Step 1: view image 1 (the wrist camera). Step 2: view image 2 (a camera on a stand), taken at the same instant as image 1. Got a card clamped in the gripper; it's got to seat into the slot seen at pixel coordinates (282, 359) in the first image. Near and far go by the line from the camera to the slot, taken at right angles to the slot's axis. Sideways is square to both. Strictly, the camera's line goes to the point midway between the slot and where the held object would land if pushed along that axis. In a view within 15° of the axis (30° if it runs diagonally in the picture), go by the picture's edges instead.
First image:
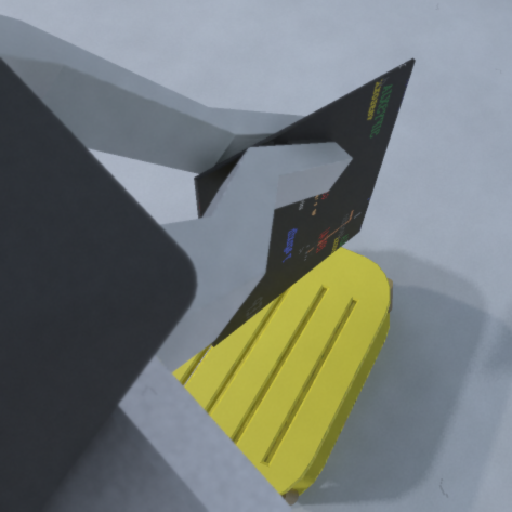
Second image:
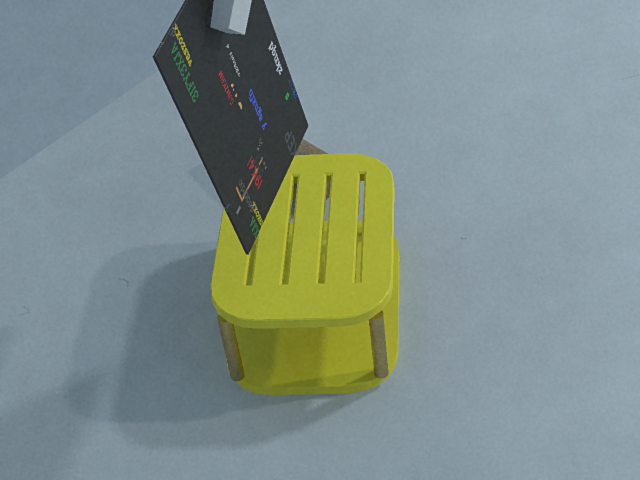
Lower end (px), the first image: (293, 282)
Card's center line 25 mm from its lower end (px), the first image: (300, 246)
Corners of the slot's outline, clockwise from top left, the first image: (322, 287), (326, 289), (234, 446), (229, 443)
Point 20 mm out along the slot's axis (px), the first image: (272, 345)
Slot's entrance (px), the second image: (289, 226)
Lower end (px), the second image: (278, 188)
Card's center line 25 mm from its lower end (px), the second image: (257, 136)
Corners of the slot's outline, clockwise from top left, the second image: (292, 176), (297, 176), (286, 281), (281, 281)
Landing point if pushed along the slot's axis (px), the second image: (290, 260)
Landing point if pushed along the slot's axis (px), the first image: (306, 312)
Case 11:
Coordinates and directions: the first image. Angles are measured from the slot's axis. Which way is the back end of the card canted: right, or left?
It's canted right.
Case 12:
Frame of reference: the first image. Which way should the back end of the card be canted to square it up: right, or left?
It should be canted left.
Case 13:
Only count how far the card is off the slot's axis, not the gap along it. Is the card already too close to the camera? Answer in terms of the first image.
No
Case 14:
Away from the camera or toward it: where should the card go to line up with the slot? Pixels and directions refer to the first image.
Toward it
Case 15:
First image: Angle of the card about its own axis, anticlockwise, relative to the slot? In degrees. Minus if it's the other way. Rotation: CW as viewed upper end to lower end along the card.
-19
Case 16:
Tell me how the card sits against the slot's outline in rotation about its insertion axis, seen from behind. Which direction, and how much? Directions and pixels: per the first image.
Clockwise, 19 degrees
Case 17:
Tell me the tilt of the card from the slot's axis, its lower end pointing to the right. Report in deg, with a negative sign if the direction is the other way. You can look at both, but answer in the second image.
9
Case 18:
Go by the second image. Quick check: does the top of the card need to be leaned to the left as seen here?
No.
